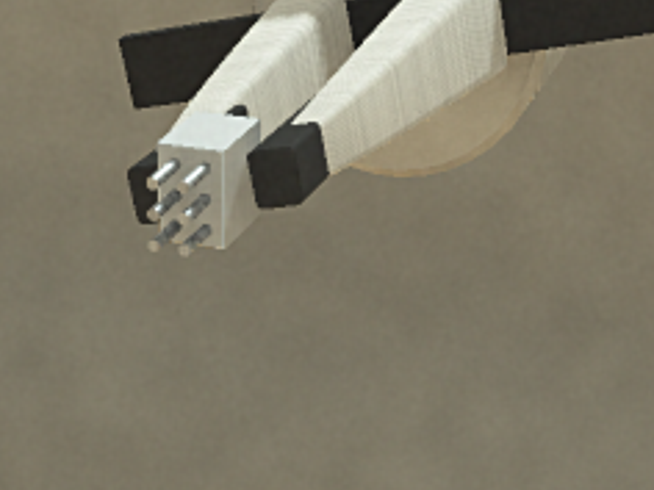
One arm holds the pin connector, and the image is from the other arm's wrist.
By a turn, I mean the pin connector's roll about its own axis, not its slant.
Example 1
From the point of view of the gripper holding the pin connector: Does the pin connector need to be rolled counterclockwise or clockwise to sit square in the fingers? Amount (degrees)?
13.3 degrees clockwise
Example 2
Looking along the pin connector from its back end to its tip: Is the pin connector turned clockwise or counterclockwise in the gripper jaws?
counterclockwise
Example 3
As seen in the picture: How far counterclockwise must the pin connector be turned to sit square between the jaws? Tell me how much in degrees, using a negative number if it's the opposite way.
13.3
